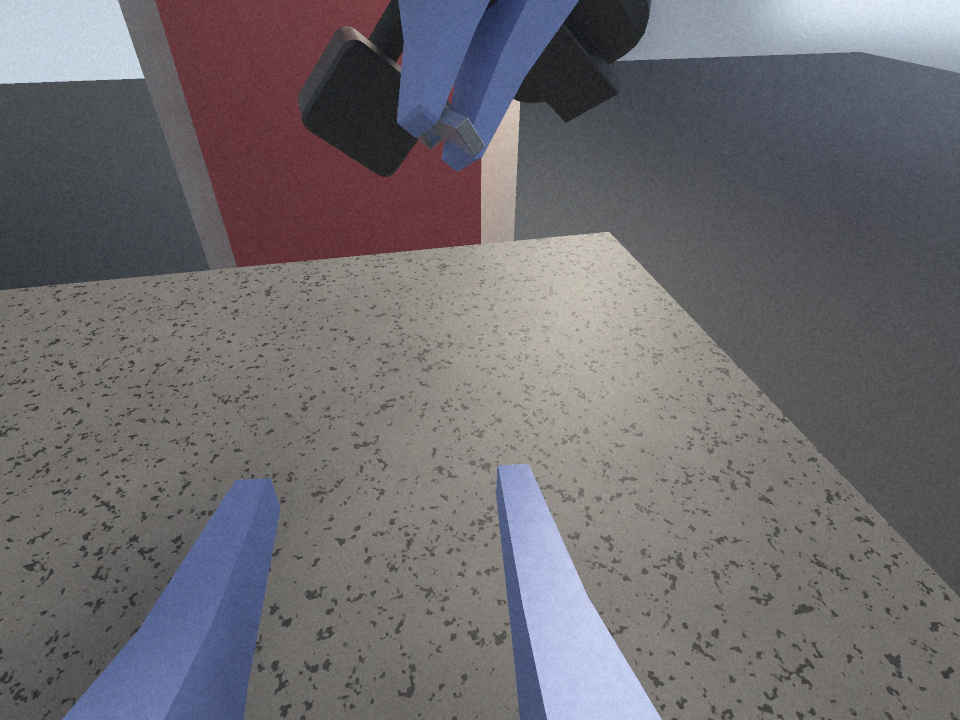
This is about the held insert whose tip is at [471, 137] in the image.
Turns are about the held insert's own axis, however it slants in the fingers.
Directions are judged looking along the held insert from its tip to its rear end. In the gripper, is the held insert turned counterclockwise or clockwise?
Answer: Clockwise

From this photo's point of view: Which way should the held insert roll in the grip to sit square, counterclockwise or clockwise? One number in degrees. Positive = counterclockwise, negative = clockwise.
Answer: 15

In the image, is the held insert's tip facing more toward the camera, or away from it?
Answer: Toward

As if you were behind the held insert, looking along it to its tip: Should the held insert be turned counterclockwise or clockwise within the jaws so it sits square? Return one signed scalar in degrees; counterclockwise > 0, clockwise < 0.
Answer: -15

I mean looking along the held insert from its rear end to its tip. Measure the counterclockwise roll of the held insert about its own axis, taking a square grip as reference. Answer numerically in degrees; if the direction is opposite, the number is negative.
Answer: 15
